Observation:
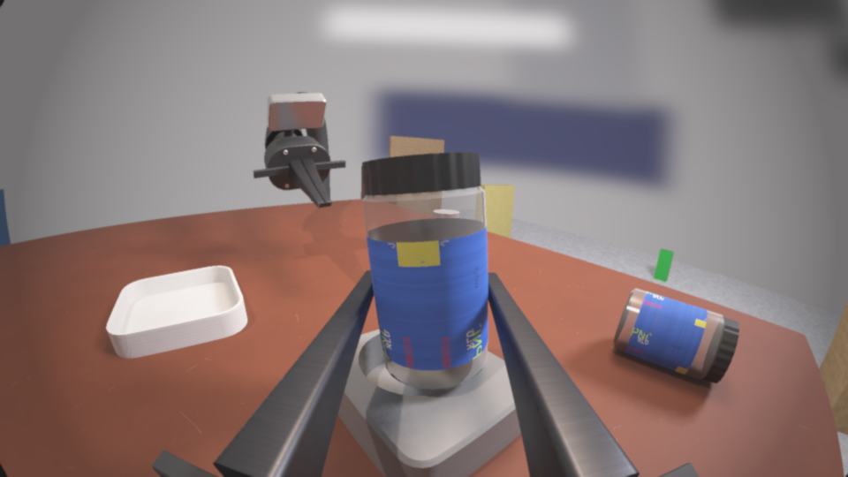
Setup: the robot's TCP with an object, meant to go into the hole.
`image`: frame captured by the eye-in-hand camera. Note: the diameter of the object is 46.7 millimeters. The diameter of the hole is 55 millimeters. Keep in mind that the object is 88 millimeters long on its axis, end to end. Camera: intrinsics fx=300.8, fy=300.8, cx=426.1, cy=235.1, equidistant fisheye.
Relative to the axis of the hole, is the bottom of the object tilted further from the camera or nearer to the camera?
nearer
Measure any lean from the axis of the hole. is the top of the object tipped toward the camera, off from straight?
no
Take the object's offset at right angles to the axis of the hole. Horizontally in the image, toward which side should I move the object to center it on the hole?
The left.
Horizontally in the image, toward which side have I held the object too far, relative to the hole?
The right.
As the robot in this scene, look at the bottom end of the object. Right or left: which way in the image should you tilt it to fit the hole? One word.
left
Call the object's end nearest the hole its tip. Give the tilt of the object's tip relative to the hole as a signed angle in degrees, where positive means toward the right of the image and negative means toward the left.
+7°
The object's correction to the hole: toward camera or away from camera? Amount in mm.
Away from camera, 6.2 mm.
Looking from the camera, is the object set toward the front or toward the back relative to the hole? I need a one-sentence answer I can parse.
It is set toward the front.
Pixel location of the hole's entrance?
(415, 356)
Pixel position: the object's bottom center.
(436, 359)
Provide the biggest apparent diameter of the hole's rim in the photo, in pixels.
114 px
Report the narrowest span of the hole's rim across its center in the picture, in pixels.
68 px
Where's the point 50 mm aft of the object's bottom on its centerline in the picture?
(428, 255)
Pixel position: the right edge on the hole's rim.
(472, 358)
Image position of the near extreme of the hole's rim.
(411, 395)
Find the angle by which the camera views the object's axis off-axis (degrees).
54°
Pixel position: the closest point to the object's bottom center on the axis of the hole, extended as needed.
(415, 350)
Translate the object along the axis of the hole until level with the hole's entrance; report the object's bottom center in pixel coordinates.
(435, 365)
